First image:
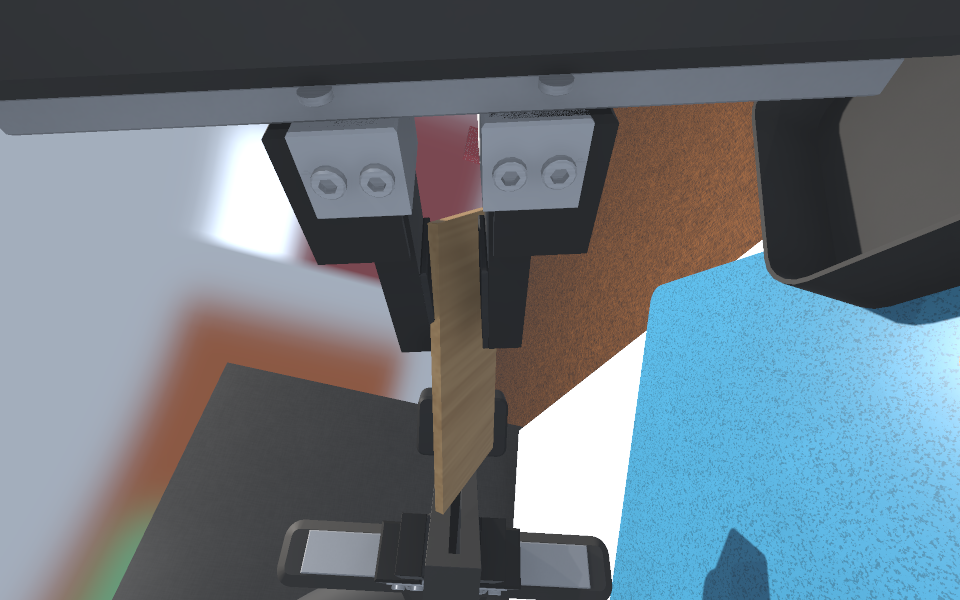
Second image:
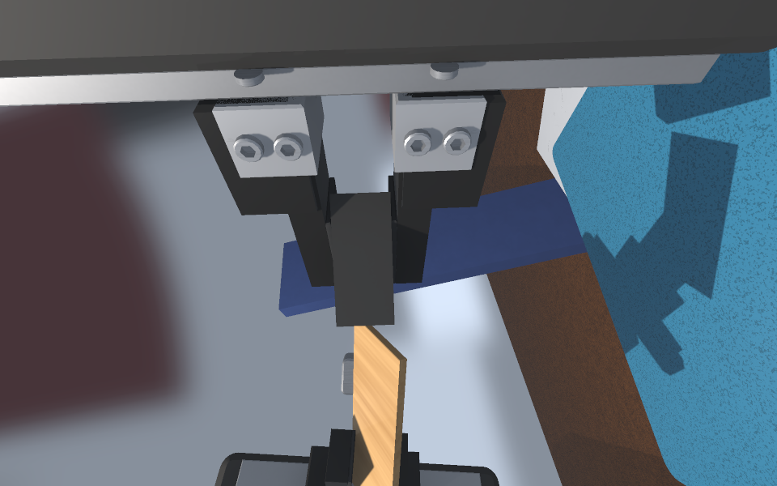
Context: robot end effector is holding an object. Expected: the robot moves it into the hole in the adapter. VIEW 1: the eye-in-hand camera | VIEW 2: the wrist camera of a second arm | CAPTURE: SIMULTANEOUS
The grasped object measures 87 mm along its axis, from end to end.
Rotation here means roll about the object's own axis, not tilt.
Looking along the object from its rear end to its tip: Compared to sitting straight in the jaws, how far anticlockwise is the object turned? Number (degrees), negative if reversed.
-29
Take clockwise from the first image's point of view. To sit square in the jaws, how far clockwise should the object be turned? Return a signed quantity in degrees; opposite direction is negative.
-29
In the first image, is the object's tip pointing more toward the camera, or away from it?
away
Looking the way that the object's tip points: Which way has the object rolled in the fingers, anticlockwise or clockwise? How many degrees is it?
clockwise, 29 deg
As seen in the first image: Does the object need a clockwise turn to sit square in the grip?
no
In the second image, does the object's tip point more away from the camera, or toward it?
toward
